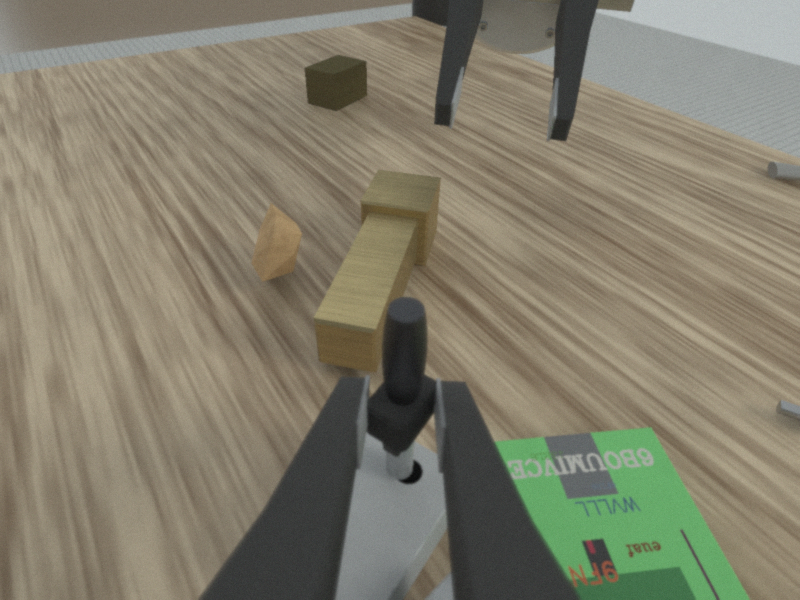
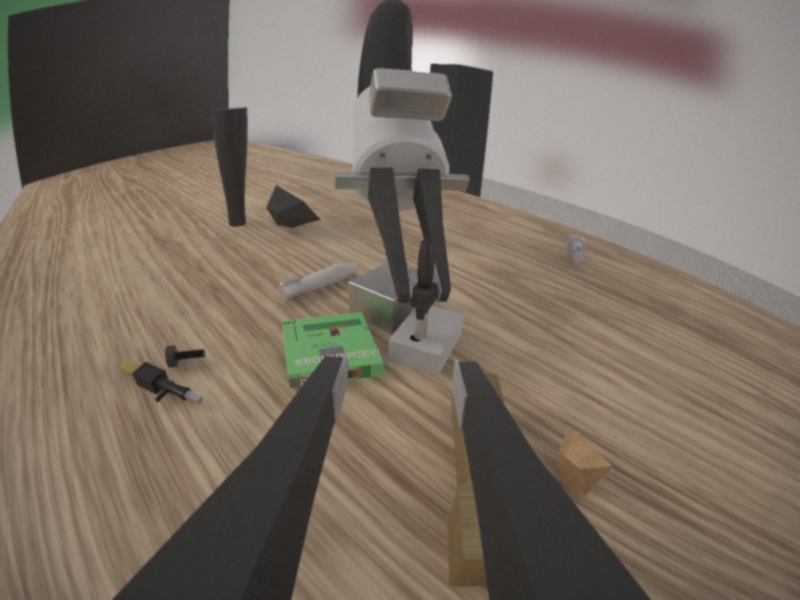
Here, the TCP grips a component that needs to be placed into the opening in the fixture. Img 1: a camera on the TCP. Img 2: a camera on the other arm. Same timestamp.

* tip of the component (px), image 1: [399, 467]
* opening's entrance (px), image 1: [408, 471]
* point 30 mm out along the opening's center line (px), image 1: [412, 405]
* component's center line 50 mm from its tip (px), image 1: [404, 349]
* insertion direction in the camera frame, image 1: [-0.02, 0.75, 0.66]
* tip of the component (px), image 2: [420, 336]
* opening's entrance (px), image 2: [416, 338]
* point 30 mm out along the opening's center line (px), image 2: [419, 296]
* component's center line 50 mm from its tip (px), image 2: [426, 262]
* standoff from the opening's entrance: 1 mm
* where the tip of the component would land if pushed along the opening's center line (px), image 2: [420, 338]
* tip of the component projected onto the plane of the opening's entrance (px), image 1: [399, 469]
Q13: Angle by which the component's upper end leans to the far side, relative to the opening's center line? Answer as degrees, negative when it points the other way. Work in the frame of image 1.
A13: -2.2
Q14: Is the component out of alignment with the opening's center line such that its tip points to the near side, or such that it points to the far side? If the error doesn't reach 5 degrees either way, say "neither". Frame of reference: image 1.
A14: neither
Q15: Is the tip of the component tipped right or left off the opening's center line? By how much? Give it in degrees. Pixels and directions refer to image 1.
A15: left, 0.3 degrees
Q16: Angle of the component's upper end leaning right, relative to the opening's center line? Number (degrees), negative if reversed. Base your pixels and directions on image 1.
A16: 0.3
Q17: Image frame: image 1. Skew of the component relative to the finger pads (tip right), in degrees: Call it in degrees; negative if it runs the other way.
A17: -0.3
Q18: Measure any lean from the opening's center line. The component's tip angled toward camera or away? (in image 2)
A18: toward
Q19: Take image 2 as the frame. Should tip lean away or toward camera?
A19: away
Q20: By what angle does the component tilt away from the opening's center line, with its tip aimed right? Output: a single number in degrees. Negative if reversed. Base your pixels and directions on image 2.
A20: 0.8
